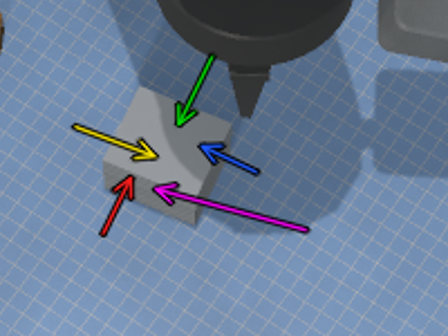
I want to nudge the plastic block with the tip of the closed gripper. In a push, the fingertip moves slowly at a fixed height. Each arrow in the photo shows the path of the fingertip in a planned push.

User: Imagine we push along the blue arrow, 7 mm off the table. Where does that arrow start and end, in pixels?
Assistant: From (256, 172) to (202, 146)

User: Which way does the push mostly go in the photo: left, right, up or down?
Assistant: left

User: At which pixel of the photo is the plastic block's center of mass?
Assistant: (167, 156)

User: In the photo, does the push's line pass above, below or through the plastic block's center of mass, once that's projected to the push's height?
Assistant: Above it

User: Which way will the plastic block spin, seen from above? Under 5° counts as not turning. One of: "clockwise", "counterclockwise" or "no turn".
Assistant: counterclockwise
